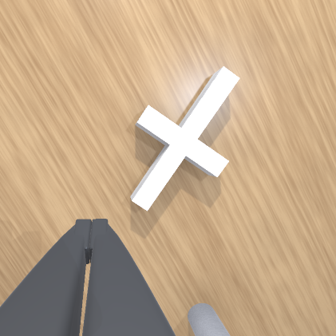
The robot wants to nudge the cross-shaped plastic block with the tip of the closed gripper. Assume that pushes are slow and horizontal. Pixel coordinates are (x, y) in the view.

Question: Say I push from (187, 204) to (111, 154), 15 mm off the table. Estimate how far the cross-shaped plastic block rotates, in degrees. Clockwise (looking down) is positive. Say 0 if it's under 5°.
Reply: 44
